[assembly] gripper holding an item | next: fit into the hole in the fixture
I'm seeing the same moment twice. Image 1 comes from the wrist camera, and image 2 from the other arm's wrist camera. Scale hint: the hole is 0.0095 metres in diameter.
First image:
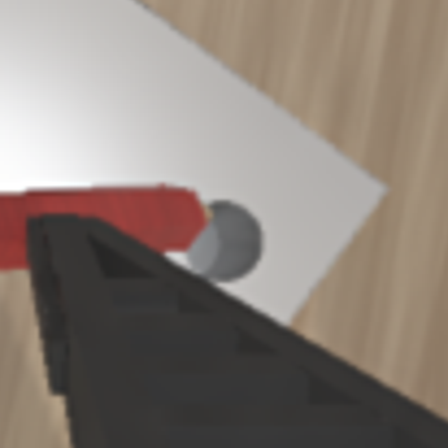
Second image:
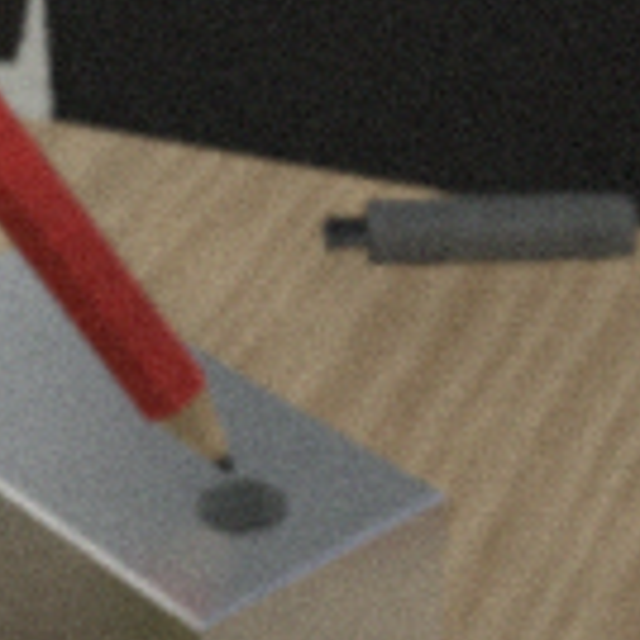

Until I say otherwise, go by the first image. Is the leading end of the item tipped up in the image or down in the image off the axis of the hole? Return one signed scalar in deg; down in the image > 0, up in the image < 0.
-3

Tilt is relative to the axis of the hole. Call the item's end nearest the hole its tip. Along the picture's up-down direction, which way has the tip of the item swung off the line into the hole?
Upward

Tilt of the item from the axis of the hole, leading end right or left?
right

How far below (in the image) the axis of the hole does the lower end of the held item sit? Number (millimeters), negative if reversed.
-3

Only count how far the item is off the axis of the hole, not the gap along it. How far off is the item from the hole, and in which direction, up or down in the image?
3 mm up
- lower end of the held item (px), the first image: x=211, y=214
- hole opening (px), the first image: x=222, y=241
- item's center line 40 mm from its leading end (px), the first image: x=46, y=226
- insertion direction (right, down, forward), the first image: [0.00, 0.11, 0.99]
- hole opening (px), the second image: x=241, y=506
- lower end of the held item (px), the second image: x=231, y=472
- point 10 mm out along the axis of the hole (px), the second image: x=239, y=421
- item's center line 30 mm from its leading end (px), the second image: x=56, y=236
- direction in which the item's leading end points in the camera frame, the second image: [0.53, 0.69, 0.49]
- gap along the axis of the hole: 2 mm
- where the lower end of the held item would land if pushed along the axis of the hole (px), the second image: x=232, y=487
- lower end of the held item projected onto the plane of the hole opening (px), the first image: x=208, y=215

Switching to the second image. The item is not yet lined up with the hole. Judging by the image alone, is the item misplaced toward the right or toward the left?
Toward the left

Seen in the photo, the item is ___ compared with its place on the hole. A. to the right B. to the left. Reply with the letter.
B

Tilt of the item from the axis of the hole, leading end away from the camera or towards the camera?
towards
